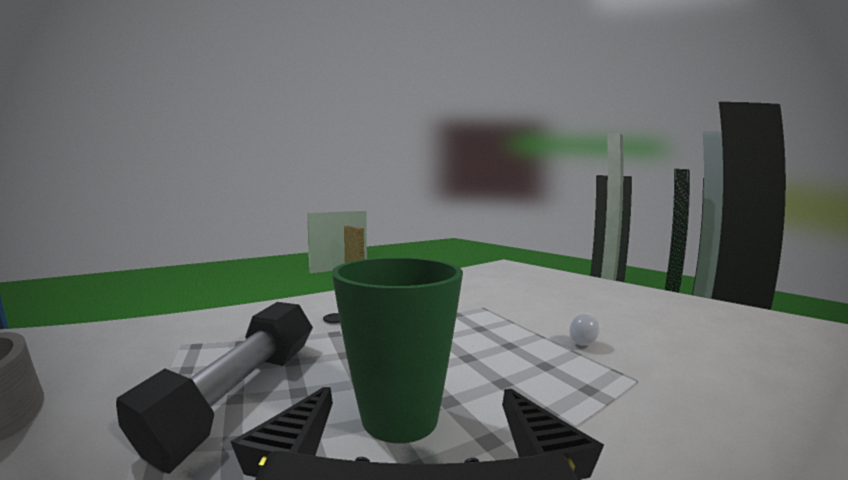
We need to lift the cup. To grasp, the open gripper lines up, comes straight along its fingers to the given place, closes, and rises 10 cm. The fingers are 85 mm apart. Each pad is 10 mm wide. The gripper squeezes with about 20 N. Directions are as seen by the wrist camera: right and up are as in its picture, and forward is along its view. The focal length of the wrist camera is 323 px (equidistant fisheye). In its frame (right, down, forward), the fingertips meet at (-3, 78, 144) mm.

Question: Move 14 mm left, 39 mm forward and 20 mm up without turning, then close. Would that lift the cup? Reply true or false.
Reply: true

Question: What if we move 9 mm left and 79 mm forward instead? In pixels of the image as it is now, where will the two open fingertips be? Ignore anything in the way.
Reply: (348, 345) and (465, 347)

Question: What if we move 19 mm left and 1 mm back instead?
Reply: (295, 392) and (464, 400)

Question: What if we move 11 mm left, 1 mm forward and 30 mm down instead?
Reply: (317, 439) and (476, 444)

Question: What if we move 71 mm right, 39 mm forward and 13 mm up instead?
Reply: (467, 348) and (593, 340)

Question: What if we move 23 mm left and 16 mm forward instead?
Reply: (300, 378) and (454, 385)

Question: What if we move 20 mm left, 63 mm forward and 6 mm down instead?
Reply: (329, 361) and (452, 364)

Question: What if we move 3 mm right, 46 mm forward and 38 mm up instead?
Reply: (353, 304) and (494, 305)

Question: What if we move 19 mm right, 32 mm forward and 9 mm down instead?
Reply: (378, 386) and (520, 383)
